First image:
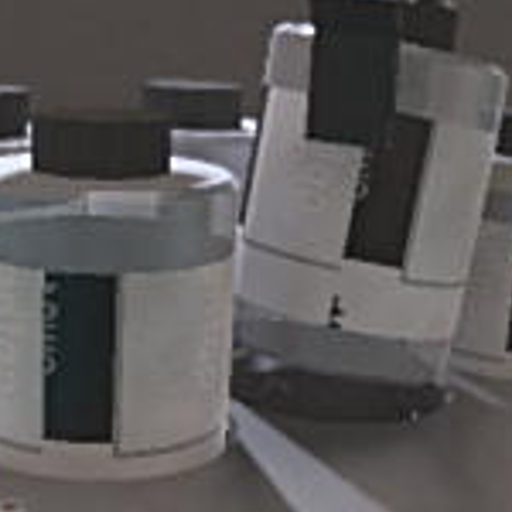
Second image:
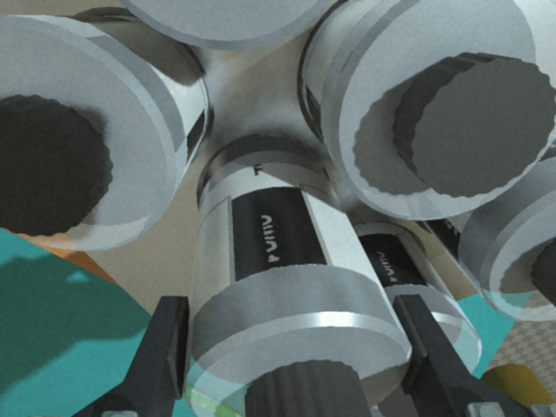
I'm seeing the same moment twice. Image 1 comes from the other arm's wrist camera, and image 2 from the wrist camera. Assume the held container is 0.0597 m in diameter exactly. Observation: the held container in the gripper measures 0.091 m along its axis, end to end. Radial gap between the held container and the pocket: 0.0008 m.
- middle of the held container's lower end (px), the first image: (331, 349)
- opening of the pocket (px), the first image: (329, 378)
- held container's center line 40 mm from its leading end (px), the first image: (363, 198)
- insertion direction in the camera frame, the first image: [-0.04, 0.95, 0.32]
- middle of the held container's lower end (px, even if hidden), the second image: (267, 209)
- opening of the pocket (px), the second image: (267, 201)
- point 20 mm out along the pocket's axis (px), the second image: (268, 224)
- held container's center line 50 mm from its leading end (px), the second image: (285, 300)
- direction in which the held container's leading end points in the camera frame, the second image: [-0.14, -0.59, 0.79]
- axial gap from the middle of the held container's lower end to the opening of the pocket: 7.8 mm
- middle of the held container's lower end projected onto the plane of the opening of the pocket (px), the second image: (267, 200)
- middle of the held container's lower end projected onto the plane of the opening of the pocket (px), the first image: (328, 378)
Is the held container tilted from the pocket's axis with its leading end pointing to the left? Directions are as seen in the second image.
yes
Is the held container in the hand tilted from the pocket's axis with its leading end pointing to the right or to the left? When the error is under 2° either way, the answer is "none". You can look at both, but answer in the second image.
left
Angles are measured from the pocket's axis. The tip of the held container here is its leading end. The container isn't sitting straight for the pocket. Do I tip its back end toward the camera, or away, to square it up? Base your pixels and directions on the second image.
Toward
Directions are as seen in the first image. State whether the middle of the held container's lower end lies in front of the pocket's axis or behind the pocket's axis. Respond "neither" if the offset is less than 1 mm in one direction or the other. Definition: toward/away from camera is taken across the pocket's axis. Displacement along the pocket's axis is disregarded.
neither
